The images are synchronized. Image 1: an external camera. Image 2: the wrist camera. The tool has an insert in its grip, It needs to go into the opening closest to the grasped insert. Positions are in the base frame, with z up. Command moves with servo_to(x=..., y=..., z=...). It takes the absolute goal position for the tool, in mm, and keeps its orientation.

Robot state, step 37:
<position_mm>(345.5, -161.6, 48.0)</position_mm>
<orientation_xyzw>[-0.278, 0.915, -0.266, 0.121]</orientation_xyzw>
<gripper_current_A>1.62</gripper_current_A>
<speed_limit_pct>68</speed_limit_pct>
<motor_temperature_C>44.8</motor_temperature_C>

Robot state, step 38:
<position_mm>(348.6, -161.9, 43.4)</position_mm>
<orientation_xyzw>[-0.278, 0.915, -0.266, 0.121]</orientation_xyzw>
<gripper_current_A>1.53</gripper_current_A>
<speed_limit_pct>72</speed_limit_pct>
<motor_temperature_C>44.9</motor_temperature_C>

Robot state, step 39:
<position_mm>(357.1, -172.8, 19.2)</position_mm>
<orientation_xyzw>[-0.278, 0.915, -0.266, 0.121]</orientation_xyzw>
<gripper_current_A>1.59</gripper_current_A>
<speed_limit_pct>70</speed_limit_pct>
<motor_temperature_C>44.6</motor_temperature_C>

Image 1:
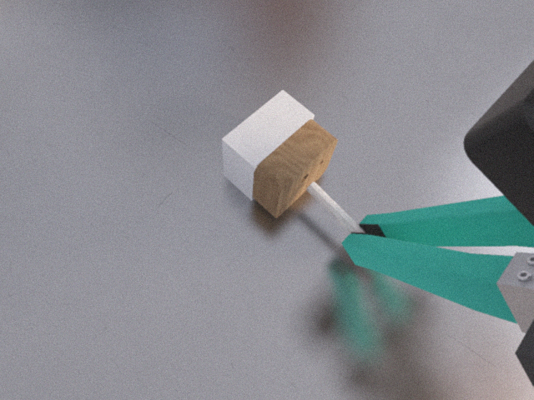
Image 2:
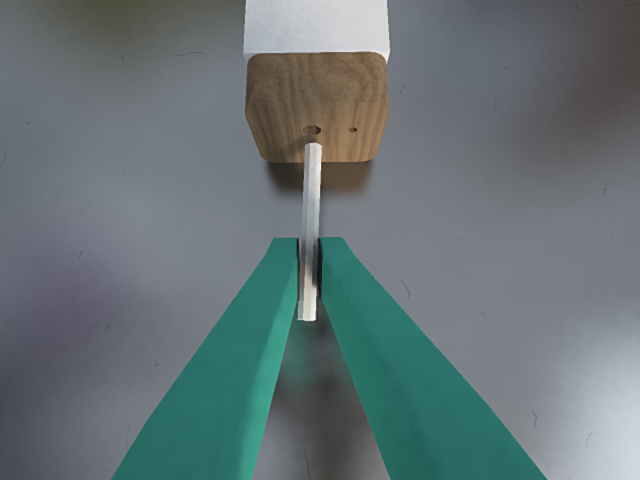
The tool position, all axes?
(357.1, -172.8, 19.2)
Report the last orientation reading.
[-0.278, 0.915, -0.266, 0.121]
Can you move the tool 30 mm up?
servo_to(x=357.1, y=-172.8, z=49.2)
